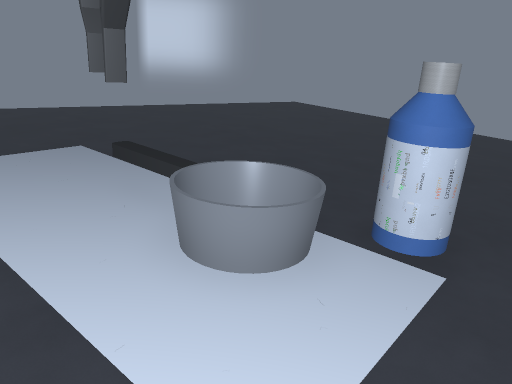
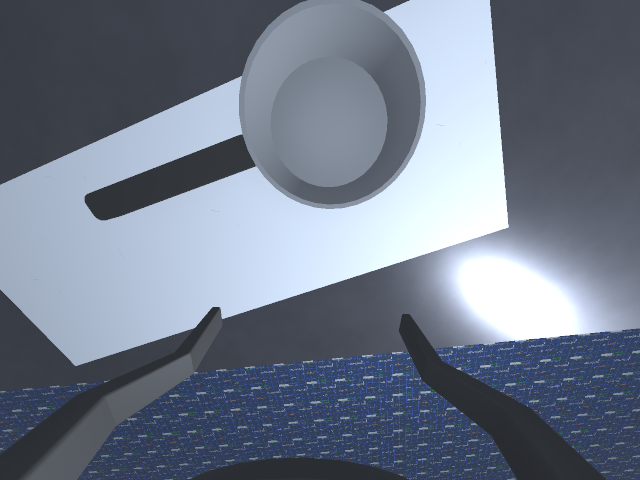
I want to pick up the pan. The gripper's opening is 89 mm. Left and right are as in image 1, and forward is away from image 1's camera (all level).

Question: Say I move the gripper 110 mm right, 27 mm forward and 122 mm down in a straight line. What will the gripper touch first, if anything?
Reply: The pan
